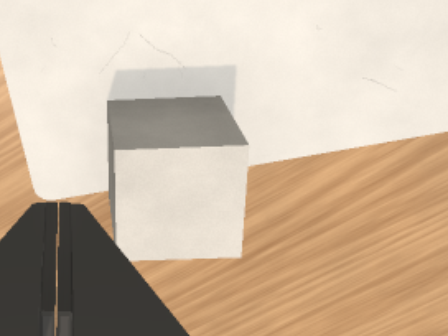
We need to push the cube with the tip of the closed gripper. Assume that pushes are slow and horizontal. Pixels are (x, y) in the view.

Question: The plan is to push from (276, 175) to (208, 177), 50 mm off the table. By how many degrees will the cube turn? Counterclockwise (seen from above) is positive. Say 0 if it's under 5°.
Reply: 6

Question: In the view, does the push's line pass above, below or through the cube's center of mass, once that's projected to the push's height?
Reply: Above it

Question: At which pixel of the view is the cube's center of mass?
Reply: (170, 174)

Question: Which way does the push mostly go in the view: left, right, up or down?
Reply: left
